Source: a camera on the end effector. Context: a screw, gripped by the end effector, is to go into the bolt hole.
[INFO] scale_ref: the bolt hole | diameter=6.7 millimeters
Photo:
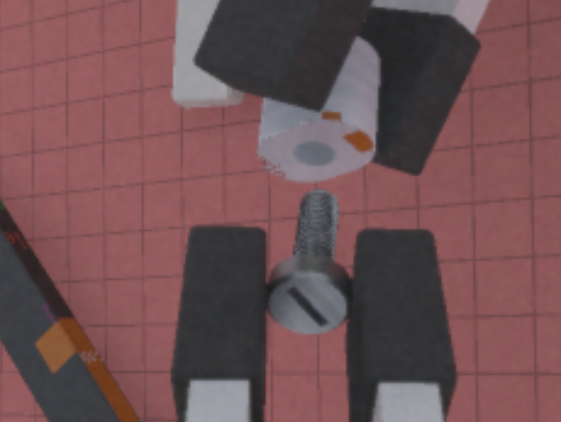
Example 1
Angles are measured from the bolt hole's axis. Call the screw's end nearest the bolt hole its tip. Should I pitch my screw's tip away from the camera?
No.

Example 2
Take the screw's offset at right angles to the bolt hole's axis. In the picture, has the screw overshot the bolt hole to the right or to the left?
It has overshot to the right.

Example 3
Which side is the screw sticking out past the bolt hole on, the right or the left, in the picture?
right

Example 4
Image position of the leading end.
(319, 204)

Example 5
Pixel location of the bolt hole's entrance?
(314, 154)

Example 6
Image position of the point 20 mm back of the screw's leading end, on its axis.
(309, 296)

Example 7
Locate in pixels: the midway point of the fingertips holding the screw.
(308, 288)

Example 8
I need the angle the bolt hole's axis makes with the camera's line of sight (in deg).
57°

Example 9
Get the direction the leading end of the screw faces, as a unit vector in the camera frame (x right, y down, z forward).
[0.10, -0.71, 0.70]

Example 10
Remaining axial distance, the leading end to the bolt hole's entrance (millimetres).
9 mm

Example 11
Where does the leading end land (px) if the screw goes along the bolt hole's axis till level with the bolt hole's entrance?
(324, 154)

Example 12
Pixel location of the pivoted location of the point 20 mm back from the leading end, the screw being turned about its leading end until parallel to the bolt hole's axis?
(309, 329)
